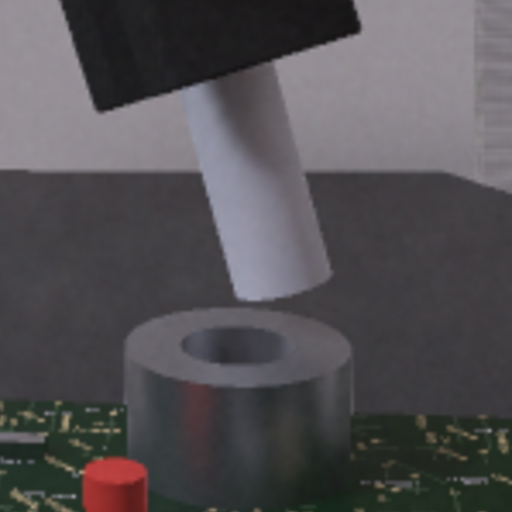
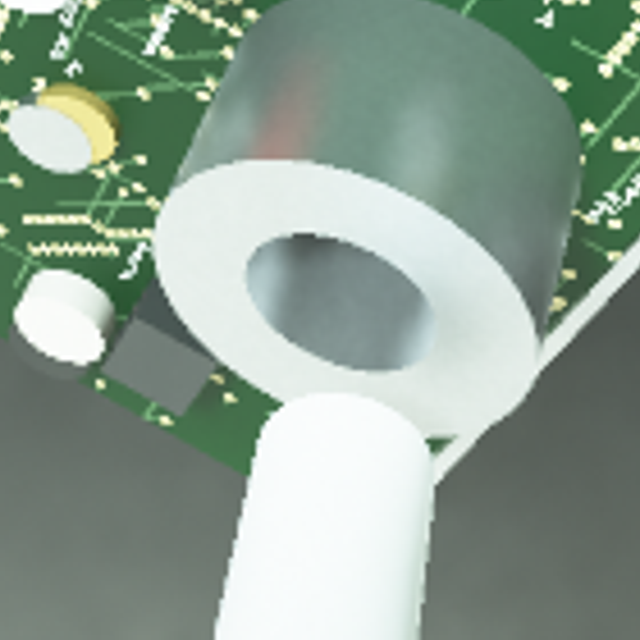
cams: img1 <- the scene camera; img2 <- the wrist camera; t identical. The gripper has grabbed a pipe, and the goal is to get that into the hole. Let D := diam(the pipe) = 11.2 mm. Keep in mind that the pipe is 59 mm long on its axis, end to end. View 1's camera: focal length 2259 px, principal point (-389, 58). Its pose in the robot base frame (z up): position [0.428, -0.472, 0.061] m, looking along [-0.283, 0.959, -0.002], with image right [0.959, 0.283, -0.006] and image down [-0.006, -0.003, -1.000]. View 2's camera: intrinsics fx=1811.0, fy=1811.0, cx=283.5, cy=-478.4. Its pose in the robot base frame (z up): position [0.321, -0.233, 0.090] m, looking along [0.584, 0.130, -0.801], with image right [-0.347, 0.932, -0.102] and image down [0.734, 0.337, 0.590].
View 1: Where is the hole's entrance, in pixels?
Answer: (236, 345)

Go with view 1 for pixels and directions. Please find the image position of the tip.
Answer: (283, 283)

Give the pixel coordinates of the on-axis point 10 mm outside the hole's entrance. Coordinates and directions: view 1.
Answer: (235, 263)

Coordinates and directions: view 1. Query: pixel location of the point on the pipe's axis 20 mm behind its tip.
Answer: (238, 120)

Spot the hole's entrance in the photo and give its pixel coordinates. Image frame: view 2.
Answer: (339, 304)

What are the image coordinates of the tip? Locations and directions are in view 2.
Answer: (345, 464)

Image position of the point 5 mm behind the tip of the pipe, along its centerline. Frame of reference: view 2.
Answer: (334, 532)

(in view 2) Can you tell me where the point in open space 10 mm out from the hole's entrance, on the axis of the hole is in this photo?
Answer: (289, 447)

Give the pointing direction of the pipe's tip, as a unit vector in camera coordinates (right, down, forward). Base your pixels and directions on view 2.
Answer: [0.17, -0.32, 0.93]

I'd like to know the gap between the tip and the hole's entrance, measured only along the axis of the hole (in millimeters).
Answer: 6 mm

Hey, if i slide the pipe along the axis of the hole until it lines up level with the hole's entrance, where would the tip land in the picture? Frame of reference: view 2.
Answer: (373, 378)

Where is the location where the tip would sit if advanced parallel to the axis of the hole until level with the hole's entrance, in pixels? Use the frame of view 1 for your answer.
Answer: (283, 332)

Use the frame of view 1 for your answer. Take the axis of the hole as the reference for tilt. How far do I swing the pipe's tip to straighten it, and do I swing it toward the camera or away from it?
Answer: 3.8°, away from the camera

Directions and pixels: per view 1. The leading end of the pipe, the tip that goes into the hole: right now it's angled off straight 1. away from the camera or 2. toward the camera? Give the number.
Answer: 2

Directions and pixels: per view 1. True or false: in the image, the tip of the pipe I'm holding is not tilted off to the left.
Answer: True

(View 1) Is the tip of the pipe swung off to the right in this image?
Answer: Yes.

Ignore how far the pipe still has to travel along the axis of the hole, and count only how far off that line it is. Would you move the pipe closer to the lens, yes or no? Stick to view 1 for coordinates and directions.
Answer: Yes

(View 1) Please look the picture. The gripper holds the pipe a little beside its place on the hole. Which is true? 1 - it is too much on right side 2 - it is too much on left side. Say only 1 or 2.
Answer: 1

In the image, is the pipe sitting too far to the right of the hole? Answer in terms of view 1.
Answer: Yes

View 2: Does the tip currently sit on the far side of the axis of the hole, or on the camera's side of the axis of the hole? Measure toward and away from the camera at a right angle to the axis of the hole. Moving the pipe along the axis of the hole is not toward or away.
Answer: far side

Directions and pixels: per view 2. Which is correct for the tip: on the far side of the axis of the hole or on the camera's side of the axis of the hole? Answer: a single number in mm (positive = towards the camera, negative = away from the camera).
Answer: -6
